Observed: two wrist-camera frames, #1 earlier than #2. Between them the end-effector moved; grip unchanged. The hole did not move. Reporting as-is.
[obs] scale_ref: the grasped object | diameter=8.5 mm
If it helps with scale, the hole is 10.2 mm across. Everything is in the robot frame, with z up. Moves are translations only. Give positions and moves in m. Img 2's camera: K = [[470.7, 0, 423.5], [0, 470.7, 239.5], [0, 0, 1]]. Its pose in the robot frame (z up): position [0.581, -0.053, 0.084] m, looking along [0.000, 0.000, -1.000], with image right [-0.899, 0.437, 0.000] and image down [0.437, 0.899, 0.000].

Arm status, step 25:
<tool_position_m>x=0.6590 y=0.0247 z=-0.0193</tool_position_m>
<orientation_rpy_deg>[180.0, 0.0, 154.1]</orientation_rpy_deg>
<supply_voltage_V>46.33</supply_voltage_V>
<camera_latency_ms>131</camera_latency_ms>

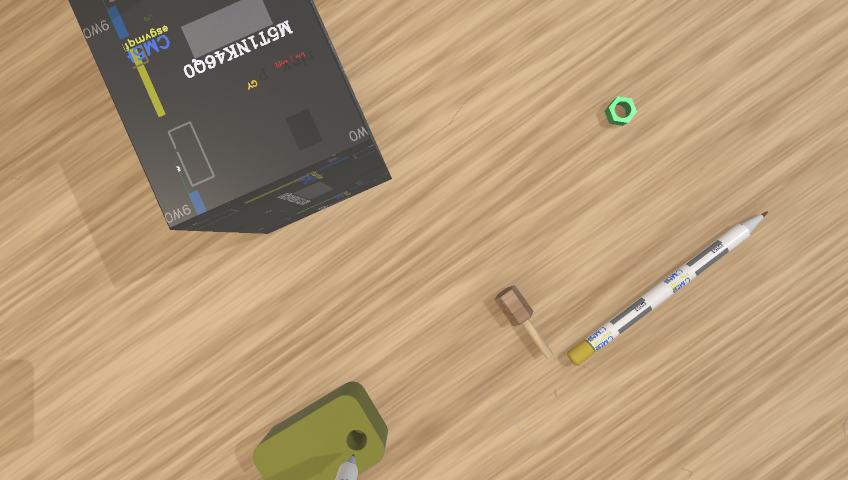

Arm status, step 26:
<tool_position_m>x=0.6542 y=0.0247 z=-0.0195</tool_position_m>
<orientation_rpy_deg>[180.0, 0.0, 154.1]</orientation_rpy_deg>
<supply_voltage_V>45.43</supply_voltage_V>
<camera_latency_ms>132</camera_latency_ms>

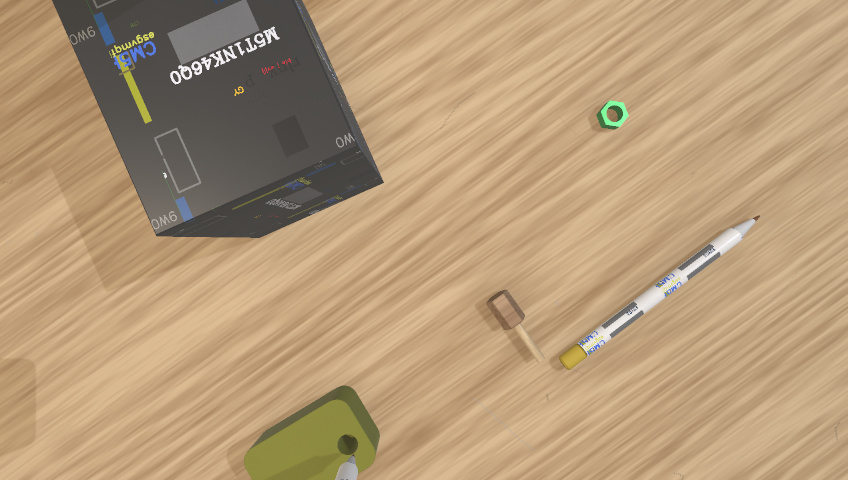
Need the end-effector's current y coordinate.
0.0247
